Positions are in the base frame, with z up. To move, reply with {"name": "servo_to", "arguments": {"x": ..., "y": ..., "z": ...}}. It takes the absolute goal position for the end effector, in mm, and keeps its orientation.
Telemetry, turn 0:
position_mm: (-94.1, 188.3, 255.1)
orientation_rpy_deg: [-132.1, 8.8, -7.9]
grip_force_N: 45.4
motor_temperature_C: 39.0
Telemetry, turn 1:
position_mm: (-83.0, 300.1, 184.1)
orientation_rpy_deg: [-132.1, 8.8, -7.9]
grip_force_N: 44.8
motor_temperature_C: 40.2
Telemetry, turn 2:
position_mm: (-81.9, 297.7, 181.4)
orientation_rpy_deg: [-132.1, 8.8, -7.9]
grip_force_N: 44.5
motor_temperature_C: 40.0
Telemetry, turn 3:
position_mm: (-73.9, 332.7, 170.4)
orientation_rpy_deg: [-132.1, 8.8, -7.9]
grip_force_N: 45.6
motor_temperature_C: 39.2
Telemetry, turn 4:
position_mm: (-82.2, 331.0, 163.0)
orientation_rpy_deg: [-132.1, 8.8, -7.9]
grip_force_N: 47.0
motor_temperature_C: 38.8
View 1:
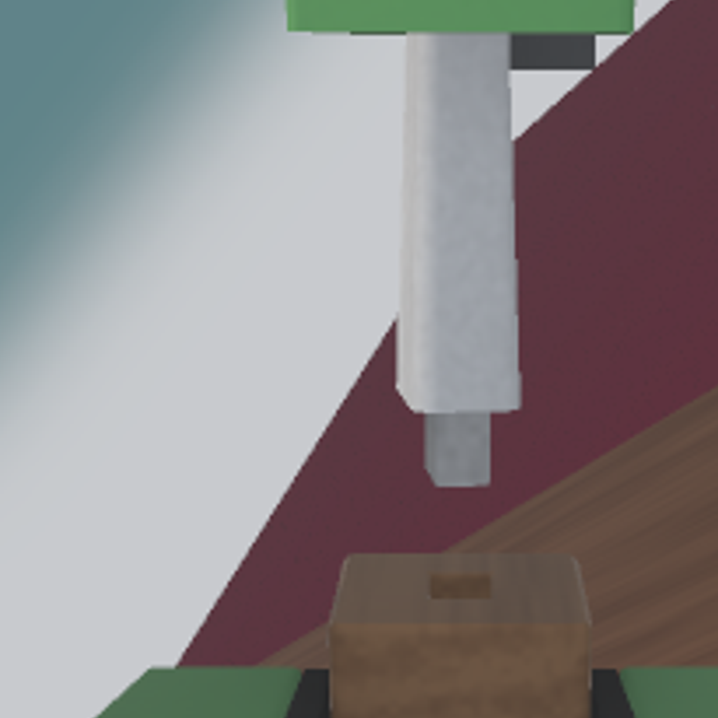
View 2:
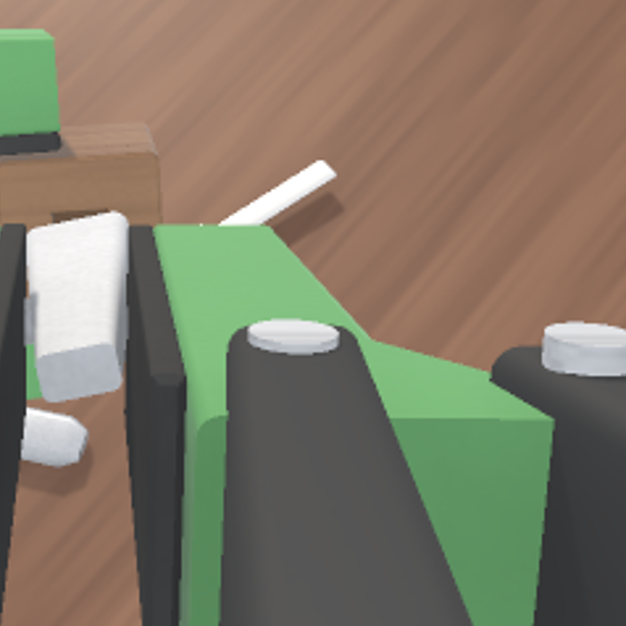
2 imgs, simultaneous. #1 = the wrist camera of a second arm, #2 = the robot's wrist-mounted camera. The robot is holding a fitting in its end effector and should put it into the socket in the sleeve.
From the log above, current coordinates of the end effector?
(-82.2, 331.0, 163.0)

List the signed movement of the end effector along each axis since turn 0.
(11.9, 142.7, -92.1)
